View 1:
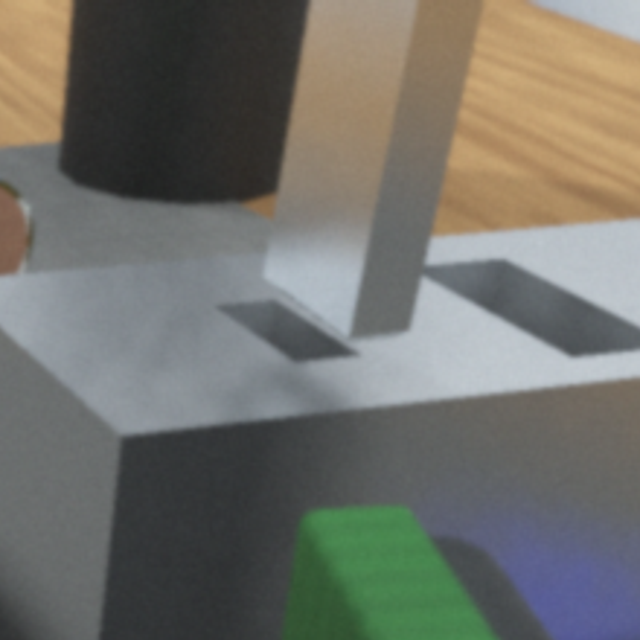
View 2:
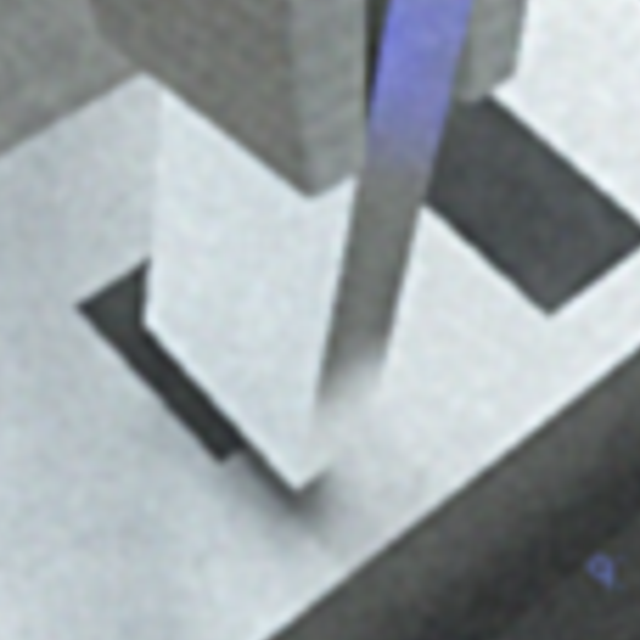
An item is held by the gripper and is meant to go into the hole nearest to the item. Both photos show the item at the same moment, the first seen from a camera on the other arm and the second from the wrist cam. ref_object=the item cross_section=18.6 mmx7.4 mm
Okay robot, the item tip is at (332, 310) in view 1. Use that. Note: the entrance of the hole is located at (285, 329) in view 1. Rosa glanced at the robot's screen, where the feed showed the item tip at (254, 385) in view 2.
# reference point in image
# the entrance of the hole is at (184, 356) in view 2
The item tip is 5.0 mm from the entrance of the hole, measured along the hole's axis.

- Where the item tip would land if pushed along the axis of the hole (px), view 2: (251, 419)
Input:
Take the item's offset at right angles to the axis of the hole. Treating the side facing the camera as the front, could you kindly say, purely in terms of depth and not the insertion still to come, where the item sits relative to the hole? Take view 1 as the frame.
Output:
In front of it
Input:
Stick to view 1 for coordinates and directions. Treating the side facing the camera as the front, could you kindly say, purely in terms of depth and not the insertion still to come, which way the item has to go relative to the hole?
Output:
Toward the back
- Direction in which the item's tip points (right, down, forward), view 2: [-0.11, 0.66, 0.74]
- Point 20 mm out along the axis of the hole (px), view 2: (190, 210)
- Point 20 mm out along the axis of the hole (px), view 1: (312, 156)
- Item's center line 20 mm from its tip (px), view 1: (368, 130)
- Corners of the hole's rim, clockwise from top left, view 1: (212, 305), (275, 299), (362, 355), (295, 362)
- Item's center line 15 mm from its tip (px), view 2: (270, 281)
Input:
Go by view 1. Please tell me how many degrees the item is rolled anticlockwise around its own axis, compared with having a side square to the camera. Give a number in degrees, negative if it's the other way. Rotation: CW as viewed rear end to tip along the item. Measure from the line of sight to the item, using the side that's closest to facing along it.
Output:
34
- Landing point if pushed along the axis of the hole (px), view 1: (325, 353)
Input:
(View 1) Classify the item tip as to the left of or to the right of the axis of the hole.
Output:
Right
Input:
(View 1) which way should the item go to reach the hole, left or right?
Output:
left
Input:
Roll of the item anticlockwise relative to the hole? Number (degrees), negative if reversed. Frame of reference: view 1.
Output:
0
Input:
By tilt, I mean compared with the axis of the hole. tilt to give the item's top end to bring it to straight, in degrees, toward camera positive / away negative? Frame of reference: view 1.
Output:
-2°
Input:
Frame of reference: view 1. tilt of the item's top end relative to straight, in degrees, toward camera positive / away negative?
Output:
+2°
